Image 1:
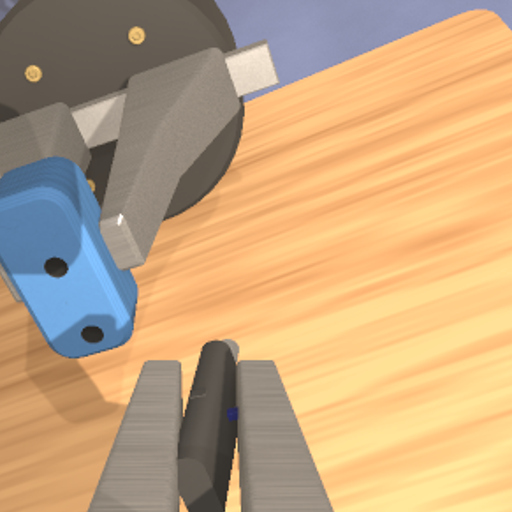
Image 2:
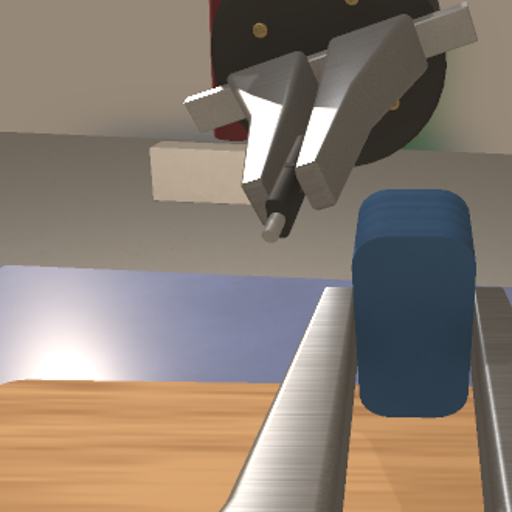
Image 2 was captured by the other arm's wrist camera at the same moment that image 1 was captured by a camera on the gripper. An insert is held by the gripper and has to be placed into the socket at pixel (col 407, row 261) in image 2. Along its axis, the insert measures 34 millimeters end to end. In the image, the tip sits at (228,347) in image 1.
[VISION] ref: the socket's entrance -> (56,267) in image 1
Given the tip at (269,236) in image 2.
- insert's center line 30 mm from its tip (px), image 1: (201,470)
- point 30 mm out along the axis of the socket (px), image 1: (25,363)
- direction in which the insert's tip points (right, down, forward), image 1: [0.15, -0.47, 0.87]
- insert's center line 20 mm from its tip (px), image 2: (292,185)
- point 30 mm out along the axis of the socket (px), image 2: (408,181)
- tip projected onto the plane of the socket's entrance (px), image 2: (245,309)
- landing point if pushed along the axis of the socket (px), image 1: (225,269)

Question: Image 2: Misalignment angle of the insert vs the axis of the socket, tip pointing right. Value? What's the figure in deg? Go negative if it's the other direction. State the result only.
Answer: -5.4

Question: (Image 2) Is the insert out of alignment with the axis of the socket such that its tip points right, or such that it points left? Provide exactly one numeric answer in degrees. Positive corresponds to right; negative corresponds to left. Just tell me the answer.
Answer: -5.4

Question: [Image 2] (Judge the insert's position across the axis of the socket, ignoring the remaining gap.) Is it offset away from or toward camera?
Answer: Away

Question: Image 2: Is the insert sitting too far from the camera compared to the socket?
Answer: Yes

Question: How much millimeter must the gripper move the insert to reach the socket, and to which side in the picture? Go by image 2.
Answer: 29 mm to the right

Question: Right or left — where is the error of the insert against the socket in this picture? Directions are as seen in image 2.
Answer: Left

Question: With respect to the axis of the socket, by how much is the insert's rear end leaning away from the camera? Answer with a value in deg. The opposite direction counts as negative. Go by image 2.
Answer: -7.6

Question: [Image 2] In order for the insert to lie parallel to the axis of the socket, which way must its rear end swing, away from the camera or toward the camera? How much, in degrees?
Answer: away, 7.6°

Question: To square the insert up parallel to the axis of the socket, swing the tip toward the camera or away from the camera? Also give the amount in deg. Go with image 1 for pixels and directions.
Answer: toward, 2.2°

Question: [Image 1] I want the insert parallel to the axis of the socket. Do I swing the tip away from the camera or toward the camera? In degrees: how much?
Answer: toward, 2.2°
